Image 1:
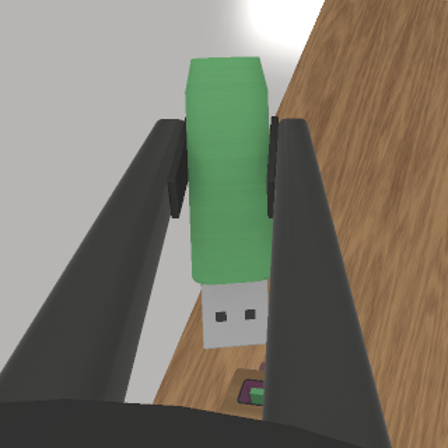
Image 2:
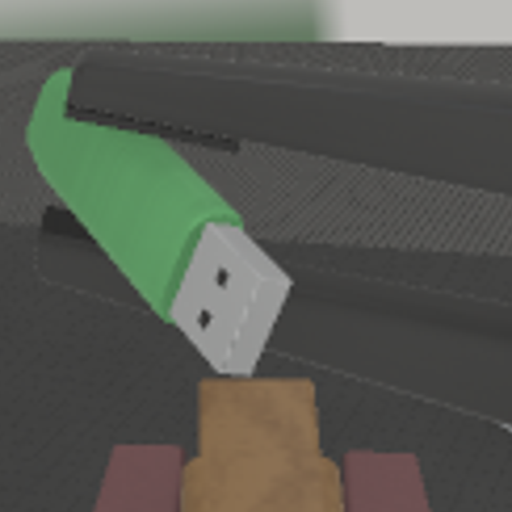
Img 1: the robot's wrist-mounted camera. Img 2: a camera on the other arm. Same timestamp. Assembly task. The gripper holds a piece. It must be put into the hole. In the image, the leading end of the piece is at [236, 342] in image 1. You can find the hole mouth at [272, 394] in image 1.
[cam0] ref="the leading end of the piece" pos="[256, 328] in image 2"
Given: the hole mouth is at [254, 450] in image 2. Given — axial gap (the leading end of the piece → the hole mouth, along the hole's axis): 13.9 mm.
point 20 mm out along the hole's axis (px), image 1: [256, 318]
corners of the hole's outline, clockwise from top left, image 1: [245, 380], [306, 387], [300, 409], [238, 401]
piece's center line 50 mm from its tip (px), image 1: [226, 71]
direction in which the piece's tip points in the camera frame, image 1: [0.04, 1.00, 0.00]
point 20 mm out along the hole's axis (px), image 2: [249, 331]
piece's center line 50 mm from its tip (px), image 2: [65, 119]
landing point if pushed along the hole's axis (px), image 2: [260, 412]
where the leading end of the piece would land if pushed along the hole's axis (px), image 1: [248, 393]

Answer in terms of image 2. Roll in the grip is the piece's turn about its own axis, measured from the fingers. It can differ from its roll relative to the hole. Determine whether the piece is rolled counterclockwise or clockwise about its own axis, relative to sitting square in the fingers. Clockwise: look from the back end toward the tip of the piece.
counterclockwise

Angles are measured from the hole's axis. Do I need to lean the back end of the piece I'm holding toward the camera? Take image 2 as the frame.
No.

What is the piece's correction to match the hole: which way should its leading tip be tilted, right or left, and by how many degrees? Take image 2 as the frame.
Left, 28 degrees

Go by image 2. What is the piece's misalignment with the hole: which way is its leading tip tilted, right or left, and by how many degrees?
Right, 28 degrees

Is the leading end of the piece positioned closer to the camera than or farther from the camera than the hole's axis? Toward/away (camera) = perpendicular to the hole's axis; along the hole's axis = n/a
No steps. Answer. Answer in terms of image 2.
closer

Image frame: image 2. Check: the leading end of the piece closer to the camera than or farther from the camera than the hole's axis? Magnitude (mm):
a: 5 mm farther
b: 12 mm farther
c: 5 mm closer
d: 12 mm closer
c

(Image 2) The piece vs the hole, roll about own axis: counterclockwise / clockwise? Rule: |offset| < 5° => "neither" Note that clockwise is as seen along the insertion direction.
counterclockwise

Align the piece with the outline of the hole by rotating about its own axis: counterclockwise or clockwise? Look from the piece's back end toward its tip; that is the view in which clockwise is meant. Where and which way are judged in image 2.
clockwise

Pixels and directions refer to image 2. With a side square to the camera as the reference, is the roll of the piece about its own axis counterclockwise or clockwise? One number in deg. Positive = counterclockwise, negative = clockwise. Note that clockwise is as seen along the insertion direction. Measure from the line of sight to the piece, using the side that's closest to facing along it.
-33
